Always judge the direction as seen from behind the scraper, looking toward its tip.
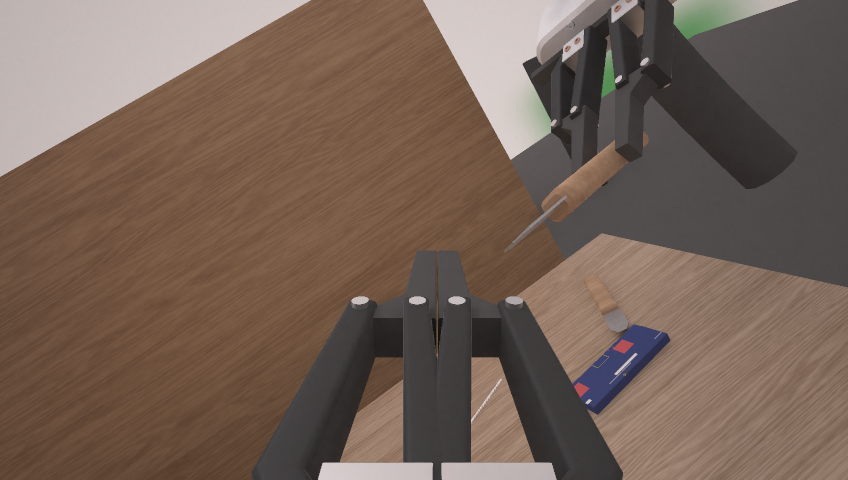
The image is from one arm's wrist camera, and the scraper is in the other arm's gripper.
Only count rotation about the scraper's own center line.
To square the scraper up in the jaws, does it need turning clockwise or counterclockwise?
counterclockwise
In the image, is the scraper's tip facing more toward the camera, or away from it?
toward
